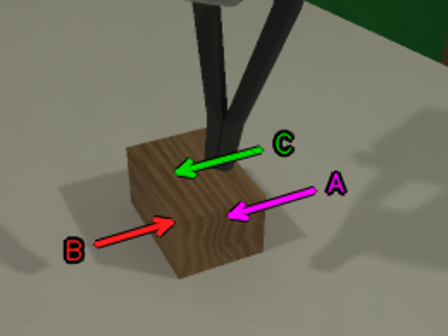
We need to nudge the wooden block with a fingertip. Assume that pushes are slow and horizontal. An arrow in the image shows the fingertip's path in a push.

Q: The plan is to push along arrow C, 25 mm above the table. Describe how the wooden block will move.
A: It slides, and turns counterclockwise by about 30° (seen from above).
